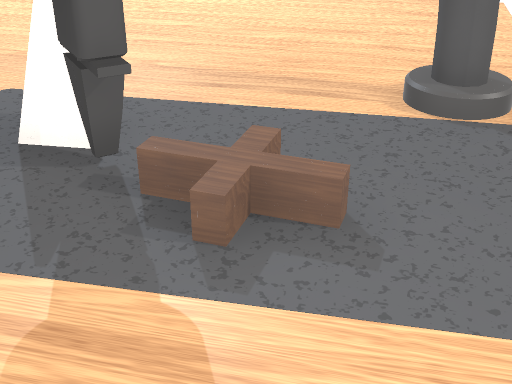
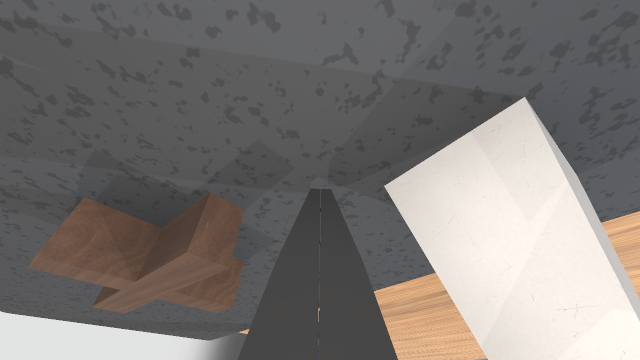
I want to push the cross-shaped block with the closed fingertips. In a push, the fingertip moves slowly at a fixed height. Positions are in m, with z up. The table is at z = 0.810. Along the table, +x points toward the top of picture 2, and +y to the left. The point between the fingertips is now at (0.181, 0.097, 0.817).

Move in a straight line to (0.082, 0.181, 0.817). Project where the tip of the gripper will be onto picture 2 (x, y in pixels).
(207, 278)

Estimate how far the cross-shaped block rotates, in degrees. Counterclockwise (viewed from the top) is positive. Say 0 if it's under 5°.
-39
